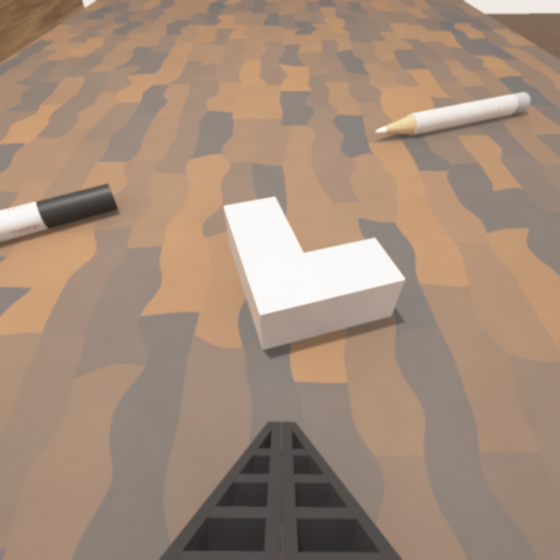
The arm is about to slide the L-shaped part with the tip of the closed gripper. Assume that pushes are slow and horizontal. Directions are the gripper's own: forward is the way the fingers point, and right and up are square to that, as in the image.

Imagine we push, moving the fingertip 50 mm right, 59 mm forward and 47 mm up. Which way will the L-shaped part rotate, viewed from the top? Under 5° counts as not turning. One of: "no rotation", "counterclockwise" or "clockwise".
counterclockwise
